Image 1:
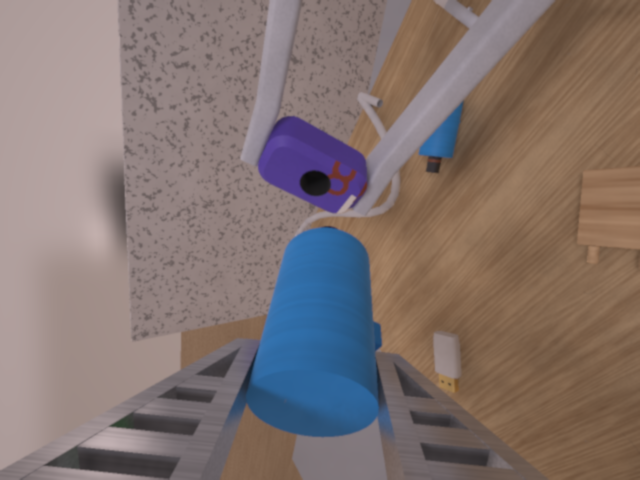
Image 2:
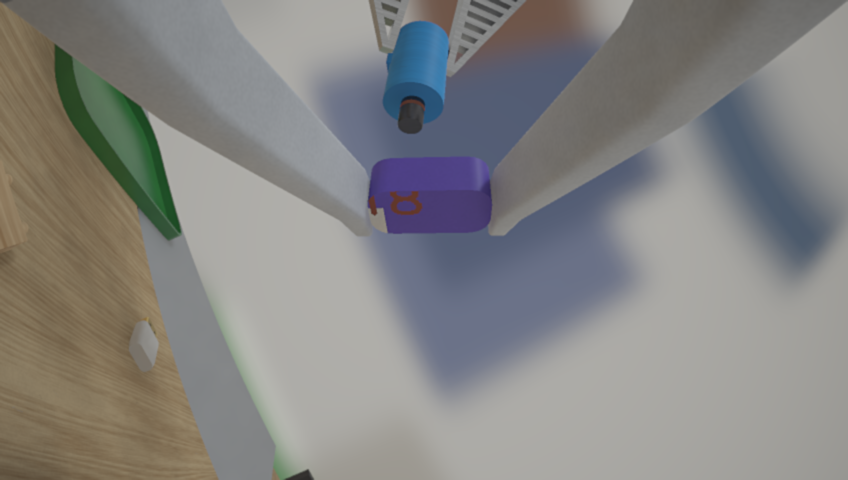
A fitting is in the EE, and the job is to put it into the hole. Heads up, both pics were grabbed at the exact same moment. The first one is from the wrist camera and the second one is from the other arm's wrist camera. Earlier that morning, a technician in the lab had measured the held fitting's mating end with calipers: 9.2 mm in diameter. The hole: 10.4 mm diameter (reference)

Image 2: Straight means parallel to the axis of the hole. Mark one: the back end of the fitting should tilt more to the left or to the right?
left
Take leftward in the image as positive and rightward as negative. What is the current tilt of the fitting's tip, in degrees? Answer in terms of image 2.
4°
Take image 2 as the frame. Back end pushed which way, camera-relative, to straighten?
Away from the camera.
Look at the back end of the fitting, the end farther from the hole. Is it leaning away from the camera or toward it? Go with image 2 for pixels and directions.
Toward it
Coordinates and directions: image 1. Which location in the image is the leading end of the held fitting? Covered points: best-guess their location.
(328, 238)
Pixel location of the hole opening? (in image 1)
(315, 183)
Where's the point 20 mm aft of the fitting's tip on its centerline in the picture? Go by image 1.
(323, 287)
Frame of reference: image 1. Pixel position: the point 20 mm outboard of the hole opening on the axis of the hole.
(309, 224)
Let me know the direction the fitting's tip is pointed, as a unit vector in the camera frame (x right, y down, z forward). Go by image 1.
[0.08, -0.60, 0.80]
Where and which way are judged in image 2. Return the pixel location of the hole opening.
(427, 174)
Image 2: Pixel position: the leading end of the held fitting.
(409, 126)
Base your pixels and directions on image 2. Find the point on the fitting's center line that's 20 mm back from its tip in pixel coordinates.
(415, 87)
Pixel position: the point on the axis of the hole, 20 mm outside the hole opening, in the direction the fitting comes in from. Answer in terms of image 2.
(427, 133)
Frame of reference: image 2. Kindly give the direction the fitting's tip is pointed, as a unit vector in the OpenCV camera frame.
[-0.08, 0.88, -0.46]
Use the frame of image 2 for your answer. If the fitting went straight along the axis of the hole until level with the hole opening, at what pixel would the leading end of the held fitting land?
(407, 172)
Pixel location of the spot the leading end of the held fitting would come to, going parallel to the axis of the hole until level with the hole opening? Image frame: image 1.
(332, 190)
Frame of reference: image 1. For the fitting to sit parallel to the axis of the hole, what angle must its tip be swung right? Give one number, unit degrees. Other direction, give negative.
-1
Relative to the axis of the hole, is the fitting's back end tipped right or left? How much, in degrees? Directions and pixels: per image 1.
1 degree left
